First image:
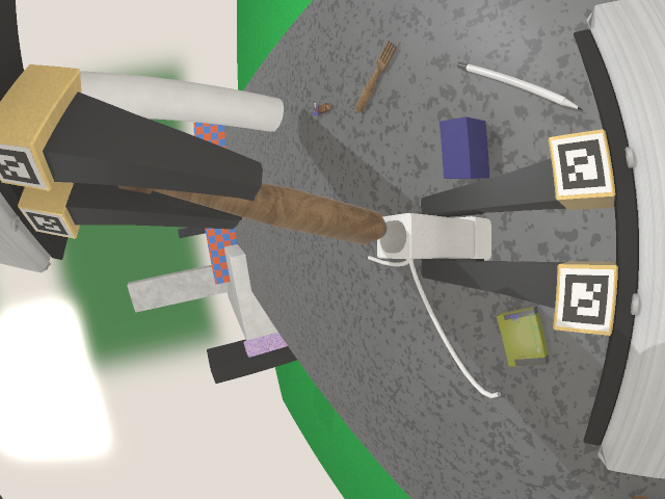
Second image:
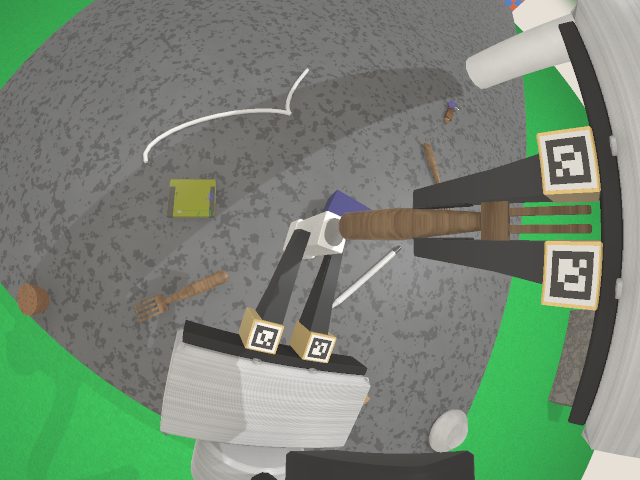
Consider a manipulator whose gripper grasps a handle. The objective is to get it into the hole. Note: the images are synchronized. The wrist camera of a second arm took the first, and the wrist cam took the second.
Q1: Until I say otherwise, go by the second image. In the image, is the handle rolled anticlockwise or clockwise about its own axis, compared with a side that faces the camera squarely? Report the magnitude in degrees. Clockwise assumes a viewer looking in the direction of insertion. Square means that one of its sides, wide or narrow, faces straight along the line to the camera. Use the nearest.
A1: clockwise, 6°
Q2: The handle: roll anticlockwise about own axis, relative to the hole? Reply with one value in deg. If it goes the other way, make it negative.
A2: 18
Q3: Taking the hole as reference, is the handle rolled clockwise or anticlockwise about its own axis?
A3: anticlockwise
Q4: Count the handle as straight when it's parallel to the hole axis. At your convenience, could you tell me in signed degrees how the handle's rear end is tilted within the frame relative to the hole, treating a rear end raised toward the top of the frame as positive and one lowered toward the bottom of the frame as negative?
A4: -8°
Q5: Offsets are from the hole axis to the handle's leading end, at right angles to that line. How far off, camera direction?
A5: 3.8 mm too far from the camera.
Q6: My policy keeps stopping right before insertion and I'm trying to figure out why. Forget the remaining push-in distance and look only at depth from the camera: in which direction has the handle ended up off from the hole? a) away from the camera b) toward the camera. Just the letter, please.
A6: a
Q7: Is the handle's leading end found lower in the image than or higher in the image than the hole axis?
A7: higher
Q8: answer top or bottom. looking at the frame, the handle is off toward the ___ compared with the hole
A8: top
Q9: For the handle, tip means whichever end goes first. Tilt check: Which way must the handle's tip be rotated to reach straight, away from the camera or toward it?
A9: The tip must be rotated 6° away from the camera.
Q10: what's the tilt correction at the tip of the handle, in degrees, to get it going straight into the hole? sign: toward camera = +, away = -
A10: -6°
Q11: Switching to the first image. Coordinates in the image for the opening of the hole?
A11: (392, 236)
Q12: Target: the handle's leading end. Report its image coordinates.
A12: (379, 230)
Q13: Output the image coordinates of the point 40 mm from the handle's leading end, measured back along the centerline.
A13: (272, 205)
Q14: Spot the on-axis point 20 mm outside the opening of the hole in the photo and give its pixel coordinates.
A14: (343, 235)
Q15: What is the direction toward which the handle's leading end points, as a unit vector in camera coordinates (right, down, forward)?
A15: [0.85, 0.15, 0.51]
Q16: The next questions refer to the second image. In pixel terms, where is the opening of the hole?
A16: (334, 232)
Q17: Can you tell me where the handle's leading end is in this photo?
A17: (343, 226)
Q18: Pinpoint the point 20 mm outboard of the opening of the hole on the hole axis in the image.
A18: (356, 226)
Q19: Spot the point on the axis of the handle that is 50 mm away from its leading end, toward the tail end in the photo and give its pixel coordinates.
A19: (422, 223)
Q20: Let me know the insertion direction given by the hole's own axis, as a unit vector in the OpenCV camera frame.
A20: [-0.45, 0.09, 0.89]
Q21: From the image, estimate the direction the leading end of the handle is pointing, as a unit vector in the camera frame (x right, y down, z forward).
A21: [-0.56, -0.01, 0.83]
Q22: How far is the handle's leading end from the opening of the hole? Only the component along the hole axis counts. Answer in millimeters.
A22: 3.1 mm
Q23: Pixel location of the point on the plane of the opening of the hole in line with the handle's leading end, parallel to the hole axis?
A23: (339, 227)
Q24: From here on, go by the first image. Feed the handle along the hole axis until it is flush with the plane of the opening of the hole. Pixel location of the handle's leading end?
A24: (385, 231)
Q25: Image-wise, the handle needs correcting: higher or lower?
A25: Lower
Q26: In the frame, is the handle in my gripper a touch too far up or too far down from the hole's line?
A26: up
